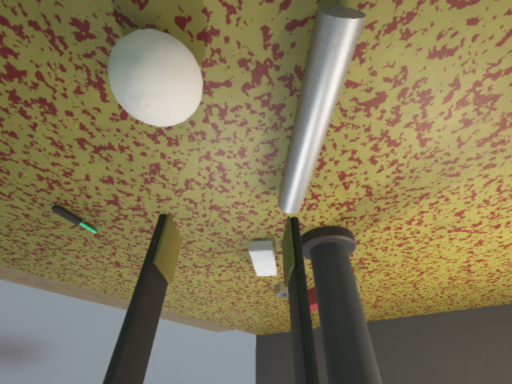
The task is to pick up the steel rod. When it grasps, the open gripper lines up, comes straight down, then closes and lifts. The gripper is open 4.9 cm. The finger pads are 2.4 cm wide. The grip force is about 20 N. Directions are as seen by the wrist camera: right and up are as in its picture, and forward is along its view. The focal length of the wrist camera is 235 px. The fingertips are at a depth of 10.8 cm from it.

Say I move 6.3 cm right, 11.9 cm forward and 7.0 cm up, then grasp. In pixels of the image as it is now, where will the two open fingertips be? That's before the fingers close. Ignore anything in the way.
(284, 136) and (335, 137)

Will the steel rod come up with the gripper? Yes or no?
Yes

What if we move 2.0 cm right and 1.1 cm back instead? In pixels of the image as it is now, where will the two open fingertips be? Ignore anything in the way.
(217, 232) and (336, 234)

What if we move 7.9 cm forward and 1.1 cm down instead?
(210, 226) and (272, 227)

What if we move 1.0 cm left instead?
(155, 228) and (263, 230)

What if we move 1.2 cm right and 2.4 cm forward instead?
(213, 222) and (301, 224)
